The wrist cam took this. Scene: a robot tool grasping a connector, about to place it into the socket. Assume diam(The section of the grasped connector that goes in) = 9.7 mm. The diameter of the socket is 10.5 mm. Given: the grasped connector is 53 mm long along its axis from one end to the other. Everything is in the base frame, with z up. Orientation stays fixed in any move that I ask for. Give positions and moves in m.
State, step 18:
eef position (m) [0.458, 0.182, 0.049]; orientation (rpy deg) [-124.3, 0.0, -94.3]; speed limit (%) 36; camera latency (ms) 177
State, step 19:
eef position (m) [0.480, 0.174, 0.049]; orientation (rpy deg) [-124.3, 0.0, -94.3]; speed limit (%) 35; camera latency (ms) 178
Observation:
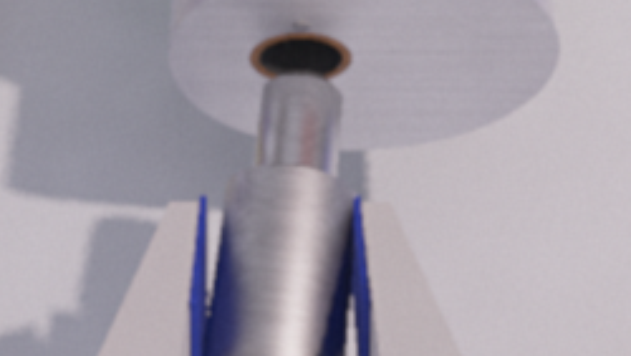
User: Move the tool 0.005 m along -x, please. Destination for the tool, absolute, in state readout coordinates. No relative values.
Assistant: [0.475, 0.174, 0.049]
